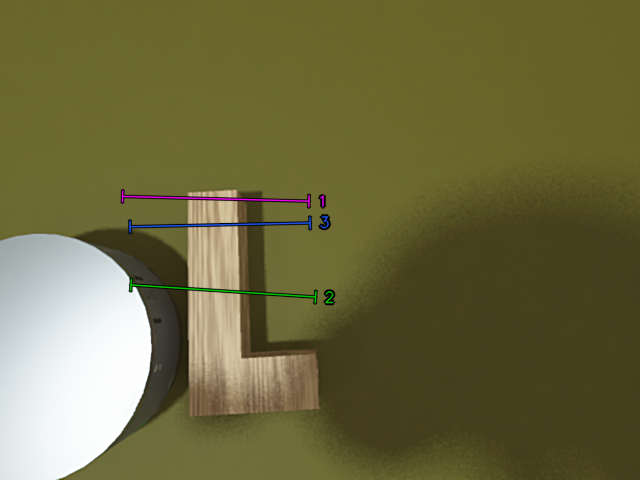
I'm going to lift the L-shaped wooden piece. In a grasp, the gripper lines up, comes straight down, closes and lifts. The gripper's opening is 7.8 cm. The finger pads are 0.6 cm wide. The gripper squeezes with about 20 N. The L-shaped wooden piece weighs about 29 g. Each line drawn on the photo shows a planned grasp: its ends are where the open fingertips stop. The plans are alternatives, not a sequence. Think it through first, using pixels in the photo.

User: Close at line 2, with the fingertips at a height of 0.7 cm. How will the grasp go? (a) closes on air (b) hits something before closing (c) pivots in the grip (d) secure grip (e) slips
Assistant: Open fingertips: [131, 284] and [315, 297]
Way in: a finger hits the can at [94, 273].
Answer: b

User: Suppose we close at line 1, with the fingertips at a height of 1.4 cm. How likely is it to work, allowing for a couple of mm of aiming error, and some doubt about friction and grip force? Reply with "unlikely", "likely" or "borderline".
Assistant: Open fingertips: [122, 196] and [308, 201]
Way in: clear.
The fingers overlap it by 0.8 cm from their tips.
Width at the pads: 1.9 cm
Once gripped, the pads press on it head-on.
Weight: about 29 g
Center of mass: [235, 318], 5.0 cm horizontally from the middle of where it's gripped
The pads can hold that.
Answer: likely
